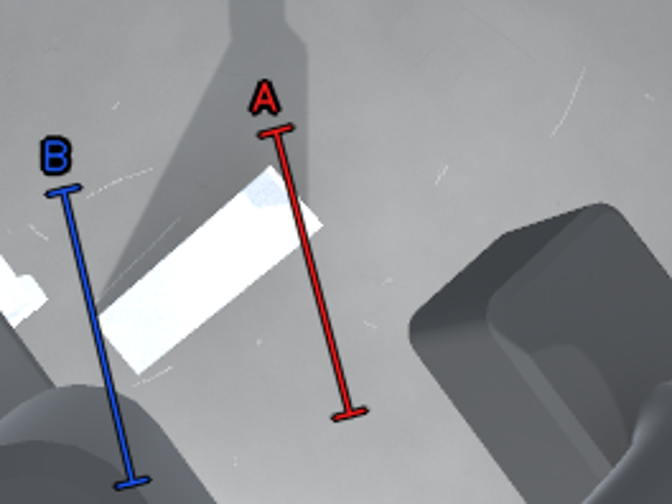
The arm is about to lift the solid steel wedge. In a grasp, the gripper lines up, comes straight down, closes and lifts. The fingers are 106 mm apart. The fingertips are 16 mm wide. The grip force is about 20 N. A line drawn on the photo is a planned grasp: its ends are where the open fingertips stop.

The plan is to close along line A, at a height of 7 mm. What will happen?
It's held firmly, and lifts cleanly.
